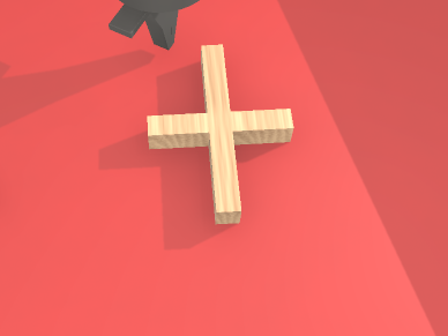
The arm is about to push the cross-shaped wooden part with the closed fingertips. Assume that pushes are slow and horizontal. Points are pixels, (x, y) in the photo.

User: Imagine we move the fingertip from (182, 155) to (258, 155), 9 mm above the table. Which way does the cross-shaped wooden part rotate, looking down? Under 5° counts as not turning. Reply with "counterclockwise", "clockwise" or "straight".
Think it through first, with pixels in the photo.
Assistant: In the photo, it goes mostly right.
The center of mass is at (219, 129).
The push's line passes below the center of mass.
Pushing right, below the center of mass, turns it counterclockwise.
Answer: counterclockwise
